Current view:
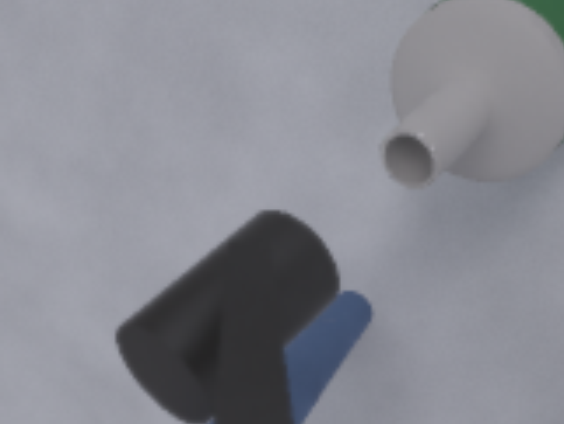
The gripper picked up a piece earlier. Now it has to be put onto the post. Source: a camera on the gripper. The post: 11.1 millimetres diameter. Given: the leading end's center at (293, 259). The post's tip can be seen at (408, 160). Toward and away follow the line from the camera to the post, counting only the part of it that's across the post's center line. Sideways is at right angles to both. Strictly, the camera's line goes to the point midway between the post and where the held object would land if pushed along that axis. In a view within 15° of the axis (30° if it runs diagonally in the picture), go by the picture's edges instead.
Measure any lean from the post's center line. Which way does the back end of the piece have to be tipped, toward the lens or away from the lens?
Toward the lens
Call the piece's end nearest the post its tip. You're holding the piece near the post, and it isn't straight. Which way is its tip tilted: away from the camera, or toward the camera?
toward
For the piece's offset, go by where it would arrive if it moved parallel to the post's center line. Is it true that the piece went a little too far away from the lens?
No
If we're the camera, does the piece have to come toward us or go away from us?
away from us
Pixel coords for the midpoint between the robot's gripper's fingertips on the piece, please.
(242, 298)
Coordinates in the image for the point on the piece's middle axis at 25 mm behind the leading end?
(171, 367)
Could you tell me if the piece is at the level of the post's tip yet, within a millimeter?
no
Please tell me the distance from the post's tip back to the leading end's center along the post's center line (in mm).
34 mm
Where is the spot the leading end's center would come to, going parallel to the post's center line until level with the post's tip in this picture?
(412, 146)
